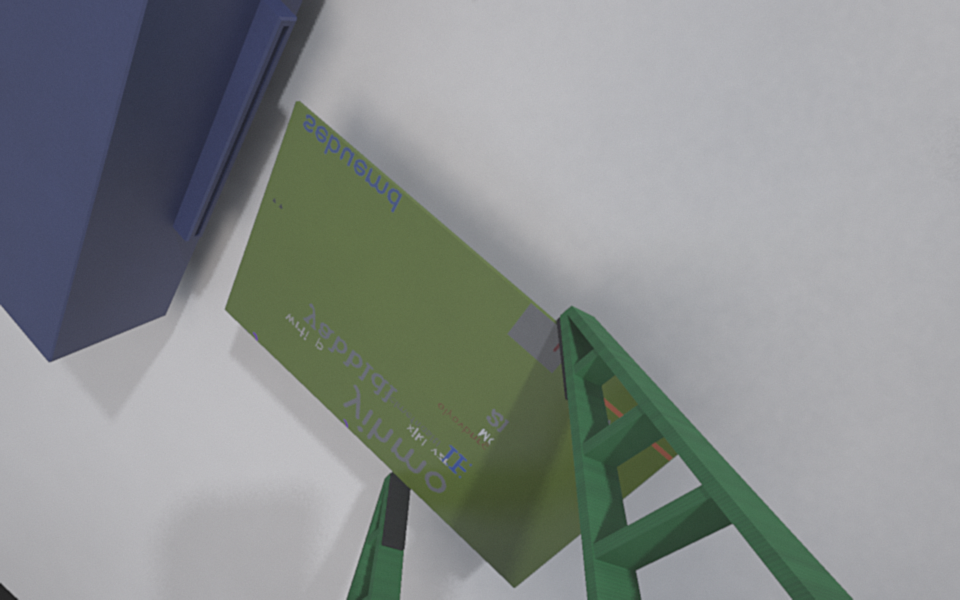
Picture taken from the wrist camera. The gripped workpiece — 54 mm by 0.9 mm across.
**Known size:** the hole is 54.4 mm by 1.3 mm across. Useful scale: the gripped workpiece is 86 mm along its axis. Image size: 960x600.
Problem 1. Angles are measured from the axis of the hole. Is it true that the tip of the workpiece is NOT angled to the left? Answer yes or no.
no
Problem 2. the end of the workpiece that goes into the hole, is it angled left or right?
left
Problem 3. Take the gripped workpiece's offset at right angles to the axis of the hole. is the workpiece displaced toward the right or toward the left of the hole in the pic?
toward the left
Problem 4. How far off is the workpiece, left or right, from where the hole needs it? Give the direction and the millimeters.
6.5 mm left
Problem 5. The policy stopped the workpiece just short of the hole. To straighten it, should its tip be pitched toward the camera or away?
Its tip should be pitched toward the camera.
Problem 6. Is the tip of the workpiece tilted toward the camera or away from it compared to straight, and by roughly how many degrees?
Away from the camera, 4.6°
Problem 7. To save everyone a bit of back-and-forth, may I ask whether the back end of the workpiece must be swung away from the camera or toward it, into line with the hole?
Away
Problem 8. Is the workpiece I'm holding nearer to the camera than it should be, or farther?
It's farther than it should be.
